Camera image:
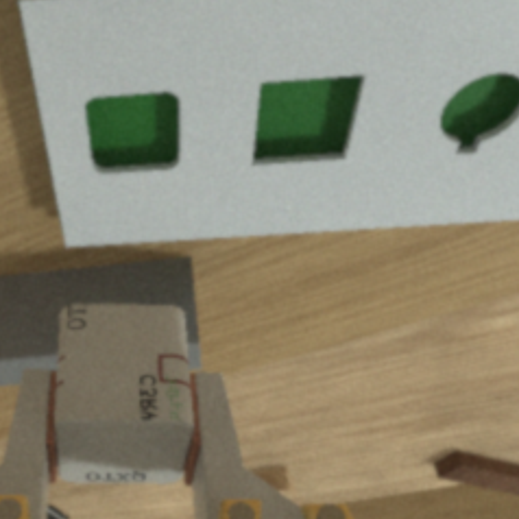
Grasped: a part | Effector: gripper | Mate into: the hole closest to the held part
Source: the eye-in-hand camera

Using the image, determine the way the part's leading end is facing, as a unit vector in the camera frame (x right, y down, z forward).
[0.00, -0.80, 0.60]
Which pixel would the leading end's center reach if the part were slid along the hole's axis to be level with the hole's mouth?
x=118, y=122
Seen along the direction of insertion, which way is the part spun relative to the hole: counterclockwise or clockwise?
It's spun clockwise.
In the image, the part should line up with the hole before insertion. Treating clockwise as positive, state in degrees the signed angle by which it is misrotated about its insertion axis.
+6°
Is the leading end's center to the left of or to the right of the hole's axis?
left
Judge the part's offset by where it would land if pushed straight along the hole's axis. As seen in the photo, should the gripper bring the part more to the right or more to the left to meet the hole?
It should bring it more to the right.
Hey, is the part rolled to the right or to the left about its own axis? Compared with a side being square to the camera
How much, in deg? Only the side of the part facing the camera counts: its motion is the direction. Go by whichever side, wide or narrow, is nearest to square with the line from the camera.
right, 2°
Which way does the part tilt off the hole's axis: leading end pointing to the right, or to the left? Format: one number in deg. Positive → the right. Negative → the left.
0
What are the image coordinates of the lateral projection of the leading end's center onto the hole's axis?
x=140, y=352
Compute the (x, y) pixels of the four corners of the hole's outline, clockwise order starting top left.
x=83, y=98, x=179, y=90, x=180, y=168, x=93, y=174
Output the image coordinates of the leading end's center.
x=120, y=340
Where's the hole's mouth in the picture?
x=133, y=135
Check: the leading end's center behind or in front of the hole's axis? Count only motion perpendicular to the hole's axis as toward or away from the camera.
in front
